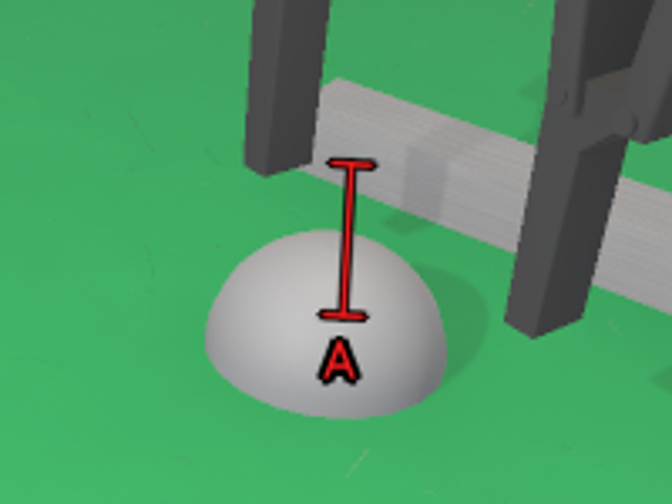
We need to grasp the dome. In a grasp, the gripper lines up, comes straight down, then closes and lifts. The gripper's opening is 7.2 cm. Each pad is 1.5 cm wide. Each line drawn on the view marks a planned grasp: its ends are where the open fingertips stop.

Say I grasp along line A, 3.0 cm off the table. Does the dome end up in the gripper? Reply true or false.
false
